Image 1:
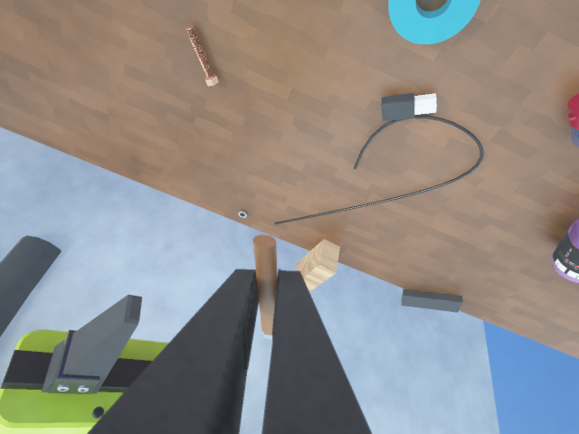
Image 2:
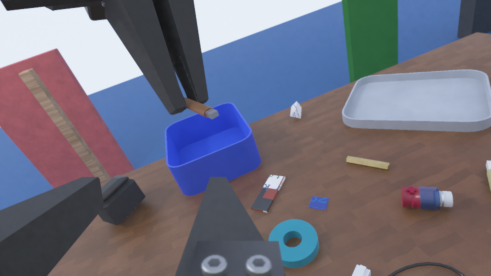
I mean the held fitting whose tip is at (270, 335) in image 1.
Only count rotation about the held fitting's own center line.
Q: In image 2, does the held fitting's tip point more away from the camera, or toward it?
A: toward

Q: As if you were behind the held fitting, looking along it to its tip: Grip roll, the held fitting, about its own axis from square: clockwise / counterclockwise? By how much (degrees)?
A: 10° clockwise

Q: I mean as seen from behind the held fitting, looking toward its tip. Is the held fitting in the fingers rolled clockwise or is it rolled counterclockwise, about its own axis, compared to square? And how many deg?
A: 10° clockwise
